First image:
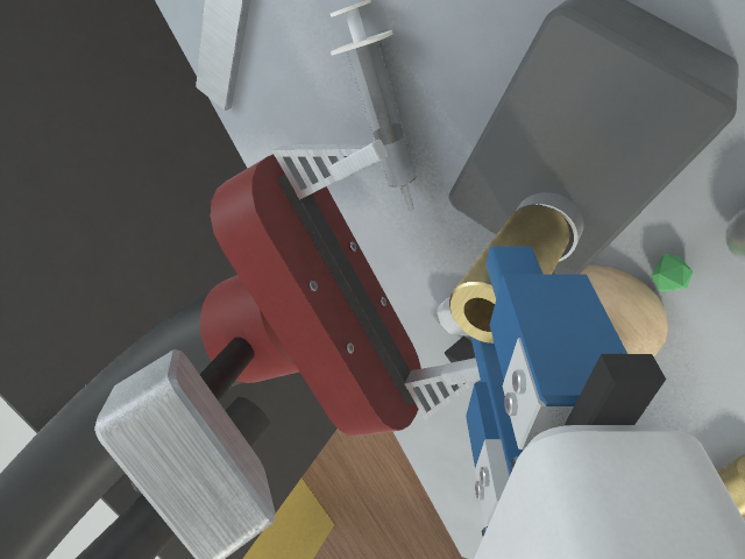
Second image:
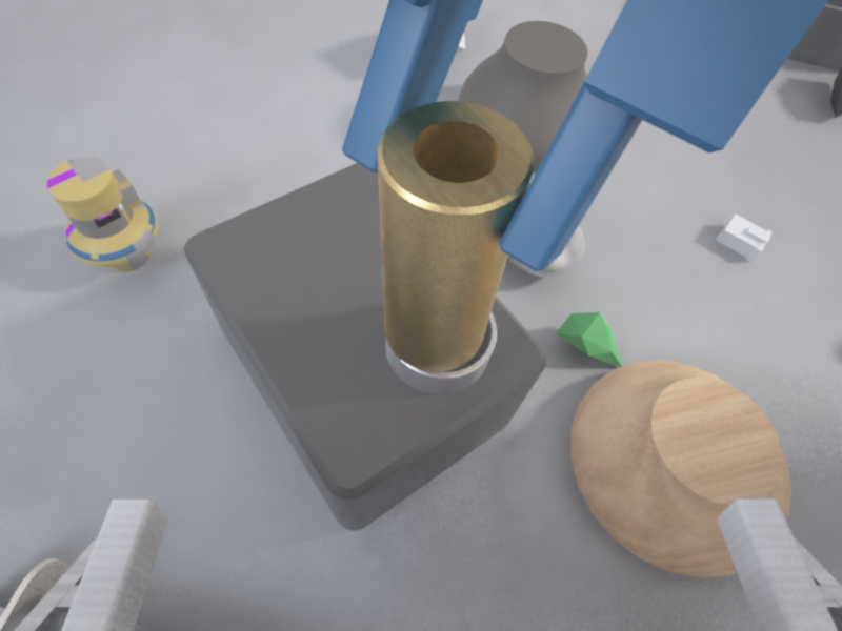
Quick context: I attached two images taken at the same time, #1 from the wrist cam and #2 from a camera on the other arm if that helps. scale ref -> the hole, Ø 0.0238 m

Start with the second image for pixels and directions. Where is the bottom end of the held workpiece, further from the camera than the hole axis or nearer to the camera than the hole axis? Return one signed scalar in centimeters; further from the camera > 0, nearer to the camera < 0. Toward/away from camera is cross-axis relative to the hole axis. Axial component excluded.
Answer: -0.1
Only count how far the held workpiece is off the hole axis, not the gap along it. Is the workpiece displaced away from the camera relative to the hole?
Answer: No
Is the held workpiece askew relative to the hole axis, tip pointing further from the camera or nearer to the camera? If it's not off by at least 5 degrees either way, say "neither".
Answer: neither
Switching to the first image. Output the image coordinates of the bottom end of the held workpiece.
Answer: (537, 232)
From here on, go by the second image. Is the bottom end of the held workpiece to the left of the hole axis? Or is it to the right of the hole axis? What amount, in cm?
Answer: left, 0.2 cm
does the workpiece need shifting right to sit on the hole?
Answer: yes
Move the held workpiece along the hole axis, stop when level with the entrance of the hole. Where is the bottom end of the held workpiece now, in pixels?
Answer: (434, 327)
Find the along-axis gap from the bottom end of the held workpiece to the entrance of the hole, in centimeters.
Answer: 0.1 cm
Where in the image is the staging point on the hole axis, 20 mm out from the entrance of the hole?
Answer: (453, 278)
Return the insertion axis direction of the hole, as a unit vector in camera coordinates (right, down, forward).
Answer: [-0.07, 0.50, 0.86]
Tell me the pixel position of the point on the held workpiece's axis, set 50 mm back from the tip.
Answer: (453, 171)
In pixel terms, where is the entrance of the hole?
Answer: (442, 326)
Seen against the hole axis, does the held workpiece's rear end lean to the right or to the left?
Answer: left
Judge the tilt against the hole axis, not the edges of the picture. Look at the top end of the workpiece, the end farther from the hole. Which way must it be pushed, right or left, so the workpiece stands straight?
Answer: Right
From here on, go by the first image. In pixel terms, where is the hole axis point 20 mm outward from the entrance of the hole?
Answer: (525, 263)
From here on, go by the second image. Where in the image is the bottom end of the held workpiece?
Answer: (434, 326)
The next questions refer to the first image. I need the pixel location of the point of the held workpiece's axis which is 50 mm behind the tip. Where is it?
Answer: (488, 307)
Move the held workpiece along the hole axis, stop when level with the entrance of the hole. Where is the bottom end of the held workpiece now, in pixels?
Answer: (538, 231)
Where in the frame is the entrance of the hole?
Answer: (541, 235)
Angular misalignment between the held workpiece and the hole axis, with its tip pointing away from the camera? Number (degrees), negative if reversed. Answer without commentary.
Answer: +1.3
